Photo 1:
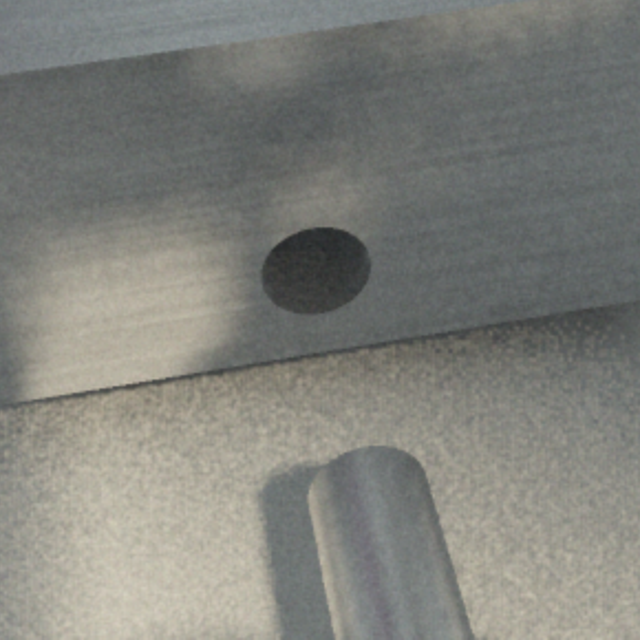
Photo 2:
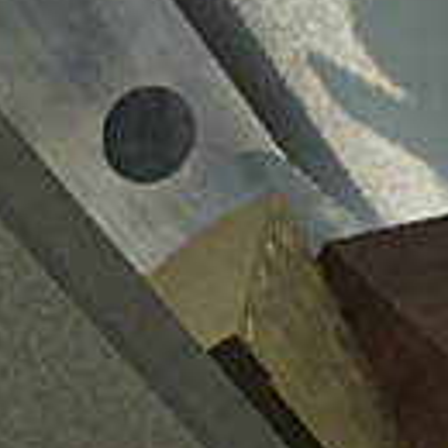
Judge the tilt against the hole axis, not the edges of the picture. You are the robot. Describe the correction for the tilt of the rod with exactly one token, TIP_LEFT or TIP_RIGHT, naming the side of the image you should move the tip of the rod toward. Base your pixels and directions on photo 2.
TIP_LEFT

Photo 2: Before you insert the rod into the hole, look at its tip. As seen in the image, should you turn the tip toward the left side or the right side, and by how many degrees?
The left side, 2 degrees

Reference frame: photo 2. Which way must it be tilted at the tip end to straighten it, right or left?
left

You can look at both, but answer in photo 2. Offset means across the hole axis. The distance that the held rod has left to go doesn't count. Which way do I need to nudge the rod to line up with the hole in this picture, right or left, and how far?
Left, 0.9 mm

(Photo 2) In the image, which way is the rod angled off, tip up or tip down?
Tip up

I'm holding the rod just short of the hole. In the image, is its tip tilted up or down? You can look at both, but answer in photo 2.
Up

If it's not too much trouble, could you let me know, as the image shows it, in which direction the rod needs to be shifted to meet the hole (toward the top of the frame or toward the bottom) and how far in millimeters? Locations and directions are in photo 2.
Toward the bottom of the frame, 0.7 mm

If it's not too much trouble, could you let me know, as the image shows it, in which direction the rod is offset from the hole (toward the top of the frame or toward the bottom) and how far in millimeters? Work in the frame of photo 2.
Toward the top of the frame, 0.7 mm
